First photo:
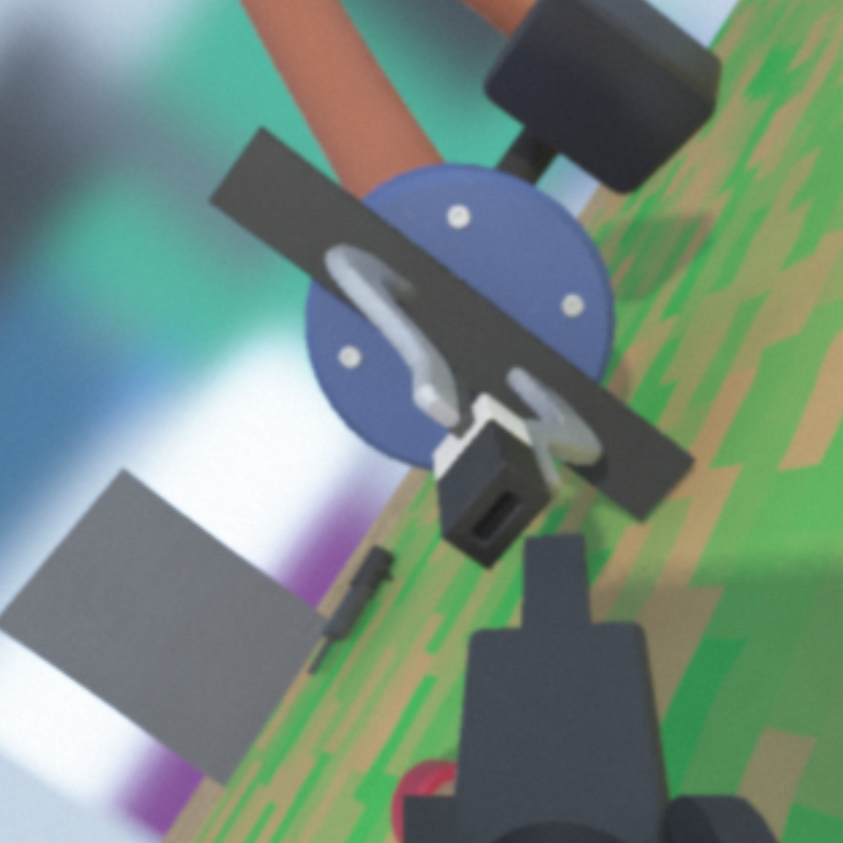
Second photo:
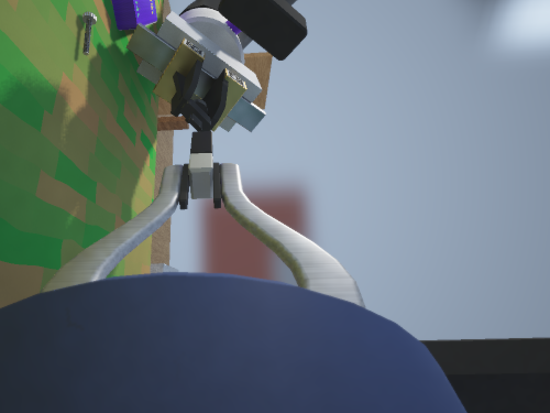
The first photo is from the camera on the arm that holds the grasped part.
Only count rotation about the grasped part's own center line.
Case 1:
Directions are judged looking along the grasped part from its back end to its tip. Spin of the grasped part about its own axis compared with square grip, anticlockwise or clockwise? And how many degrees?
Anticlockwise, 11 degrees

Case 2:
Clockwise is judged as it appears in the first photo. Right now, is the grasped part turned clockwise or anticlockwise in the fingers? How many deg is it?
Anticlockwise, 11 degrees

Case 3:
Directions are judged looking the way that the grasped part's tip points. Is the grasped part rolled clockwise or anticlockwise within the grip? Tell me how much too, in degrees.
Anticlockwise, 11 degrees

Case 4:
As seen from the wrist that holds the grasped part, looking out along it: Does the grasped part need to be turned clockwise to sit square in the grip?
Yes
